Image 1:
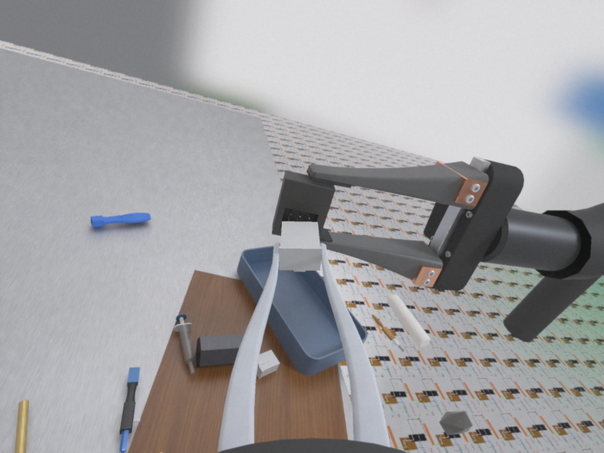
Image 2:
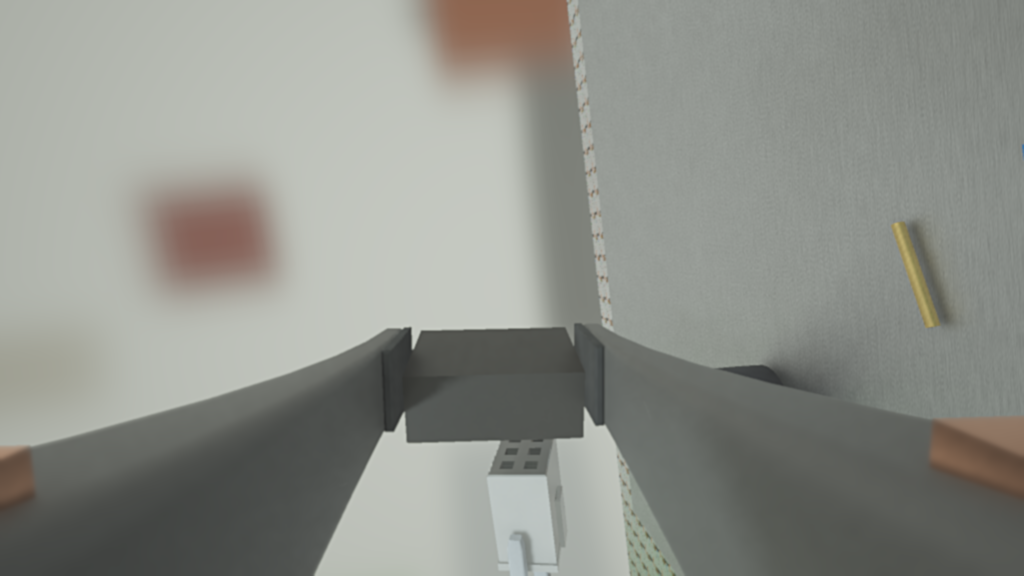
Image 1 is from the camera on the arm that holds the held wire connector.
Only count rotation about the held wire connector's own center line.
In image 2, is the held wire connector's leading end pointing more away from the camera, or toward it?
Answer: Toward
